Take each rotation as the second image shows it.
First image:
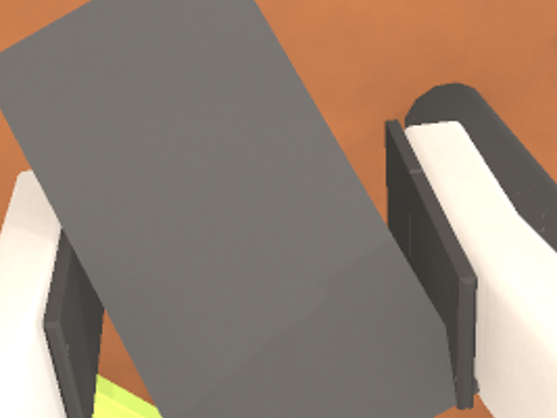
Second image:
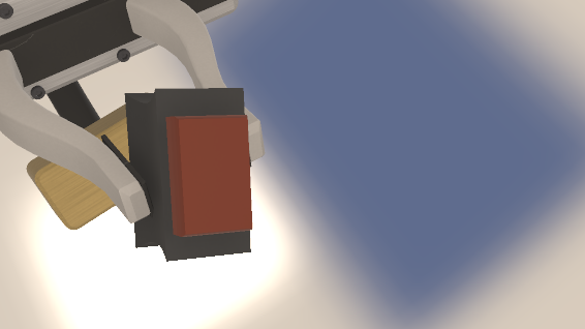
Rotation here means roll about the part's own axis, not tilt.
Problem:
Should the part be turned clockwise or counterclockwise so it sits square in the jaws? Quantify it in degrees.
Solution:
Counterclockwise, 23 degrees

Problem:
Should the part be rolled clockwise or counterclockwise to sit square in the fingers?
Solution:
Counterclockwise
